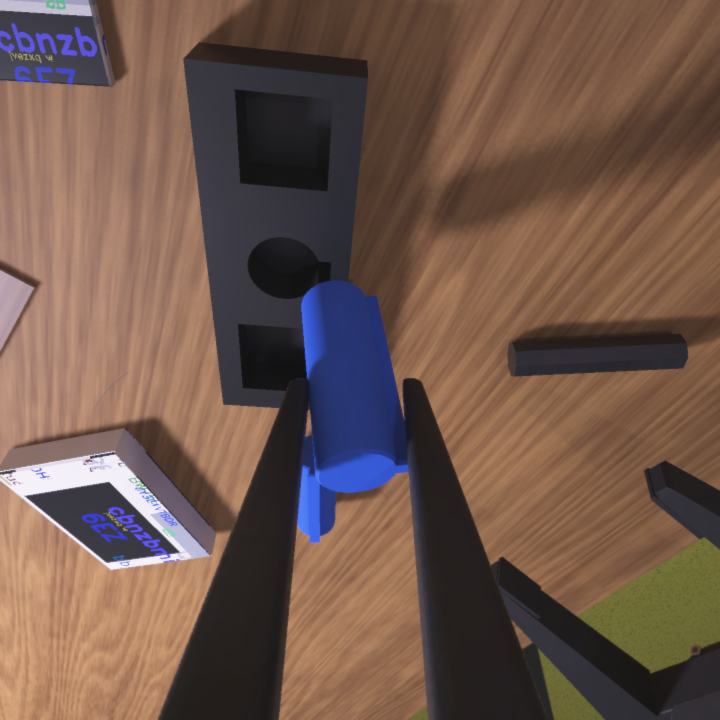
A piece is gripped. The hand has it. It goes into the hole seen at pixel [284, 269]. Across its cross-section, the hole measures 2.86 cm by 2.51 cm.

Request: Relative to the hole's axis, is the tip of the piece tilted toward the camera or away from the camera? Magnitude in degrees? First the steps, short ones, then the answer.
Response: If it were straight, the piece would be seen about 37° from end-on
It's seen about 43° from end-on
Its tail end leans 43 - 37 = 6° away from the camera, so its tip points toward the camera
So: Toward, 6°
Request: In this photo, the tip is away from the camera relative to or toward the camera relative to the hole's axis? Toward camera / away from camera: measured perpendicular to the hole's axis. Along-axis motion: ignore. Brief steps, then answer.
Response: Tip at x=333, y=303, hole at x=284, y=269
Gap along the axis ≈ 10.7 mm
Pushed straight in, it lands at x=334, y=285
Its miss has a component of 8.9 px away from the camera
Scale that way ≈ 2.39 px/mm
Offset = 8.9 / 2.39 = 3.7 mm
So: Away
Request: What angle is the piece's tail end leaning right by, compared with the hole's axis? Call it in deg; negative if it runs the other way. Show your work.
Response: Tip at x=333, y=303
50 mm back along its center line: x=351, y=426
If it were straight, that would be at x=327, y=414
The difference has a component of 26.6 px right
At about 3.63 px/mm, that's 26.6 / 3.63 = 7.3 mm
Its tail end leans asin(7.3 / 50) = 8° that way, so its tip points left
So: 8
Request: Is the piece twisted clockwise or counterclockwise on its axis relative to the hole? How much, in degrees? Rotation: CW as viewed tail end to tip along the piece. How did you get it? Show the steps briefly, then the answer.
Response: Across its tip, its midline runs from x=298, y=306 to x=368, y=300
Matched to the hole, that would run from x=298, y=304 to x=368, y=303
So it's rolled about 6° counterclockwise
So: Counterclockwise, 6°
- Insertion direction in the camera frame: [0.00, -0.68, 0.74]
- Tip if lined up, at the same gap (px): x=280, y=287
